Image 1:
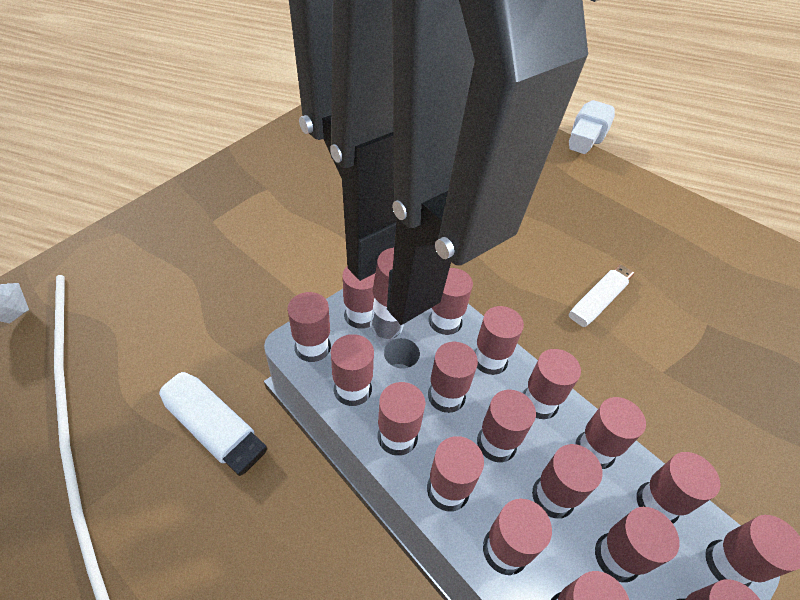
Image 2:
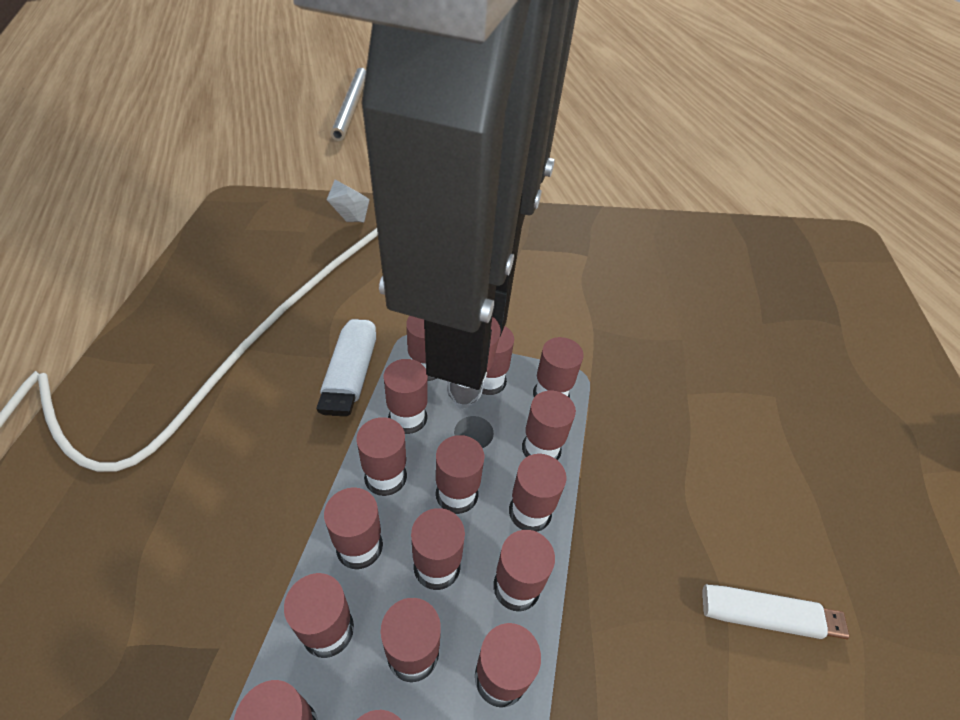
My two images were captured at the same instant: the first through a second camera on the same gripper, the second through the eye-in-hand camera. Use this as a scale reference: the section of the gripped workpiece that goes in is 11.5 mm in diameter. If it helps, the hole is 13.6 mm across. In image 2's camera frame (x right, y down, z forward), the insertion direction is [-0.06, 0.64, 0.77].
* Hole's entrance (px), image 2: (474, 432)
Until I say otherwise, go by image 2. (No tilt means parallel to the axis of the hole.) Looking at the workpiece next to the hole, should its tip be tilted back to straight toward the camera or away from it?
Its tip should be tilted back toward the camera.
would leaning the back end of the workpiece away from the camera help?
yes
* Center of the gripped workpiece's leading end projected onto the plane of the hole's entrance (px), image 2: (460, 418)
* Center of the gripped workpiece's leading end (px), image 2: (461, 405)
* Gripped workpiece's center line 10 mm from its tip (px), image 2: (464, 389)
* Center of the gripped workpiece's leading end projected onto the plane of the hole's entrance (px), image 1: (381, 353)
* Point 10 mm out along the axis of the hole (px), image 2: (475, 415)
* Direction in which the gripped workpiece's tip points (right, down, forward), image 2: [-0.12, 0.58, 0.81]
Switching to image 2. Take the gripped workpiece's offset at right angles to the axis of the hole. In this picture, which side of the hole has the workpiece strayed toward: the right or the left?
It has strayed toward the left.
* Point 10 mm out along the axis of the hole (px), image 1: (403, 337)
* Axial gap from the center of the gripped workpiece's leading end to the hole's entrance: 7.2 mm
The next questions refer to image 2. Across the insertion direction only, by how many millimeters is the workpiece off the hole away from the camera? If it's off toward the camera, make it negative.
+5.4 mm
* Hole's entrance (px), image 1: (401, 352)
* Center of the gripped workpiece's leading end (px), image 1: (382, 342)
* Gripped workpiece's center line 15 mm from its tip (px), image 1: (388, 317)
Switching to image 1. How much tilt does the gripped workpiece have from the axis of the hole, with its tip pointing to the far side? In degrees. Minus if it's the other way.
-1
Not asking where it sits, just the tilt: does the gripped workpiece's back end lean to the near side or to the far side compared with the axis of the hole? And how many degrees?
Far side, 1°
